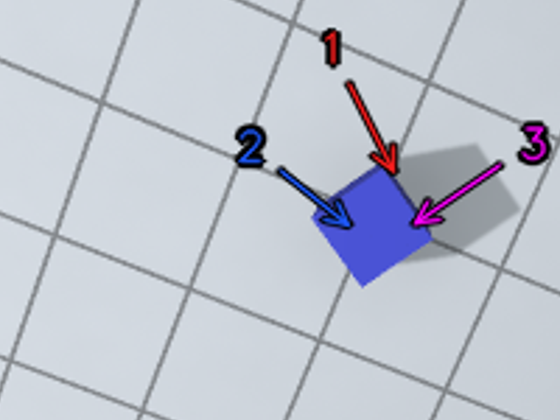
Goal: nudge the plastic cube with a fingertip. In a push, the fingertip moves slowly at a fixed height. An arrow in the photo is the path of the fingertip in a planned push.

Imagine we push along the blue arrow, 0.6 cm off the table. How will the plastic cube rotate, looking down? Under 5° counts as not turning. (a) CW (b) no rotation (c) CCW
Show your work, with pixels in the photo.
The push goes from (280, 170) to (348, 224).
In the photo, it goes mostly right.
The center of mass is at (372, 221). Projected to the push's height, it's at (373, 217).
The push's line passes below the center of mass.
Pushing right, below the center of mass, turns it counterclockwise.
Answer: c
